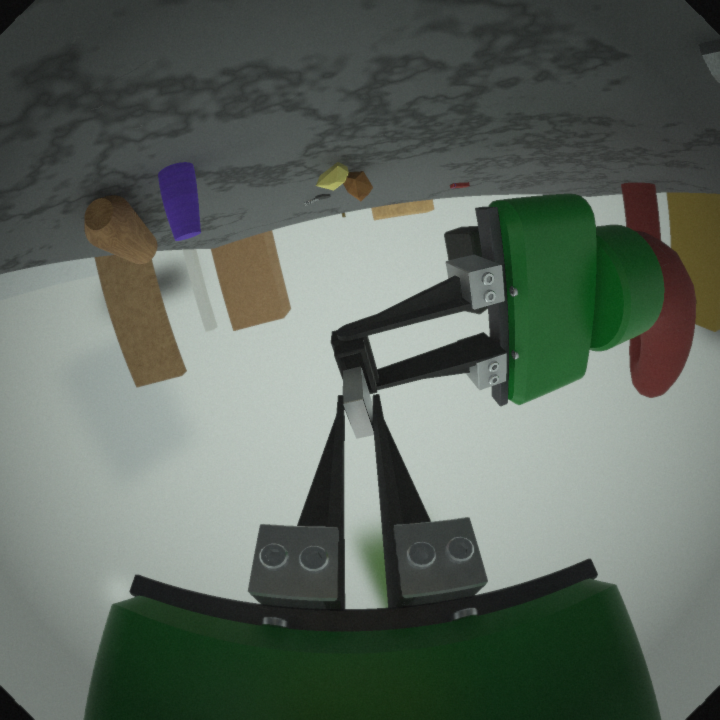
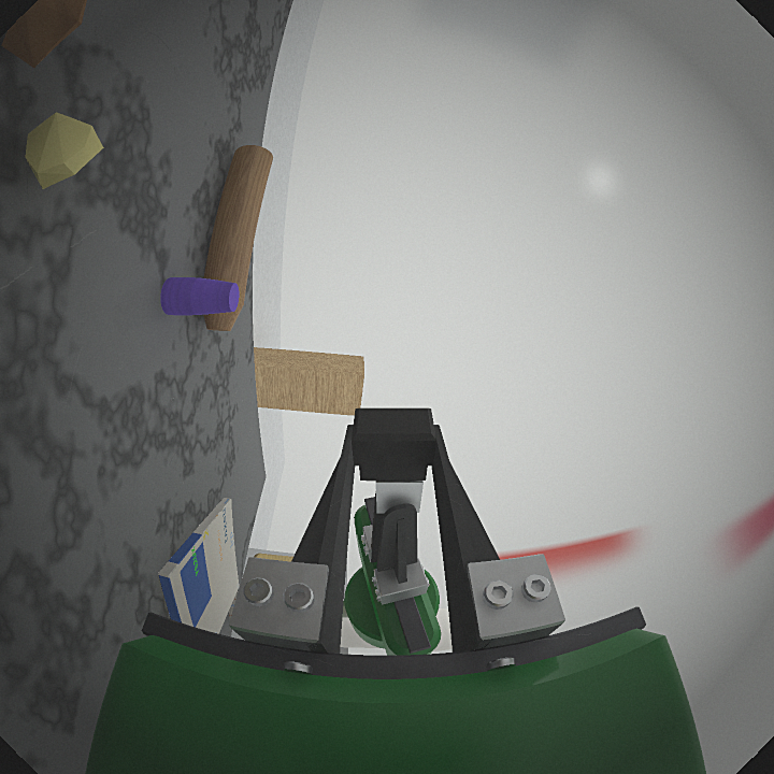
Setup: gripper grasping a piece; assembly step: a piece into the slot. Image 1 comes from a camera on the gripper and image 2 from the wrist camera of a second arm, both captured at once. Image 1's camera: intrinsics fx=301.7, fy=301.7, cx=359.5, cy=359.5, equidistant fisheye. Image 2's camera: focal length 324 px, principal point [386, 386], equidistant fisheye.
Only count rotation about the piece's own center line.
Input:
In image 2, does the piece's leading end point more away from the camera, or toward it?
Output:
toward
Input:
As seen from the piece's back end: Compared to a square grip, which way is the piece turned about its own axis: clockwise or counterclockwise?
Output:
counterclockwise
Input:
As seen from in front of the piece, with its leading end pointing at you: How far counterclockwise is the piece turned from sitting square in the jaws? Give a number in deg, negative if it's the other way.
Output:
-15
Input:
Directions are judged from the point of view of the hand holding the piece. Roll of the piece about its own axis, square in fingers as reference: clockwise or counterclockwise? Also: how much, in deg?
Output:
counterclockwise, 15°
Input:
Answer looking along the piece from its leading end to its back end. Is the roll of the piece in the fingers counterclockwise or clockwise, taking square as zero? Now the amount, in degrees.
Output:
clockwise, 15°
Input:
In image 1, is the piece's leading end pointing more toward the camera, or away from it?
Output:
away
